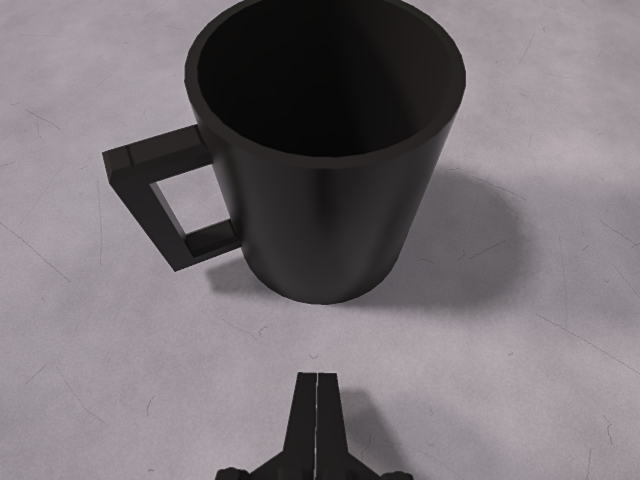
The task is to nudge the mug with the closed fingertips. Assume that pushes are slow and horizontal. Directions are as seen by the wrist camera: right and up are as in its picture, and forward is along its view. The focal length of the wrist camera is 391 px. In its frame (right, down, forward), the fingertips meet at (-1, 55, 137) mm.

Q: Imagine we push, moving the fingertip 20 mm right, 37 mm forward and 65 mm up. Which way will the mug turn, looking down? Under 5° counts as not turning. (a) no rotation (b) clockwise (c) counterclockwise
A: c
